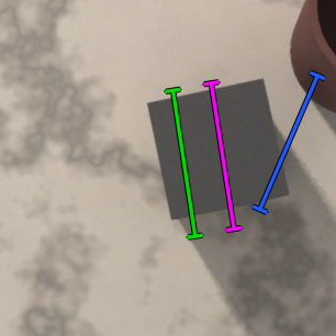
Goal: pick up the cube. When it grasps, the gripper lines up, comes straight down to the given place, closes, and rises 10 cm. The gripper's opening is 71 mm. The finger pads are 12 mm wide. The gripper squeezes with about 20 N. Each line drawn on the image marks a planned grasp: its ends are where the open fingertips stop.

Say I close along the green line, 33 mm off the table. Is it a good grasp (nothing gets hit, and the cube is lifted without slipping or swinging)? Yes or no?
Yes
